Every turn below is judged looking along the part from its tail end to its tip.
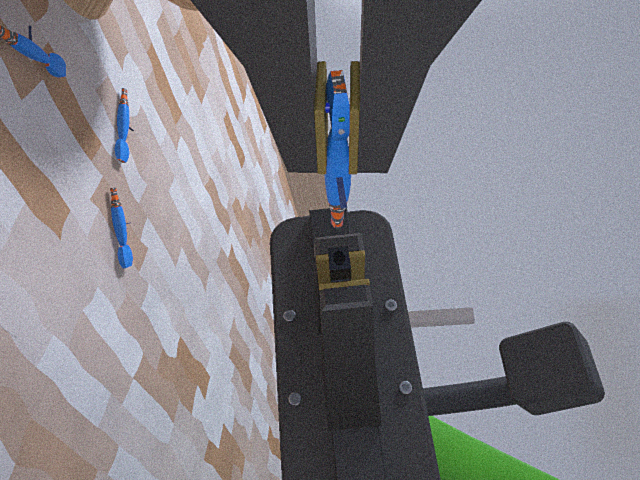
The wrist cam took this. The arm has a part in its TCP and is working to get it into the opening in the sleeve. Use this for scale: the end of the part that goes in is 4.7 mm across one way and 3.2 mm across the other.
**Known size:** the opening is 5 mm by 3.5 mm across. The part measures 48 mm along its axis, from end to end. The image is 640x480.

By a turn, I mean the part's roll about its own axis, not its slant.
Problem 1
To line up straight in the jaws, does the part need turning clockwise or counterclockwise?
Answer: Clockwise
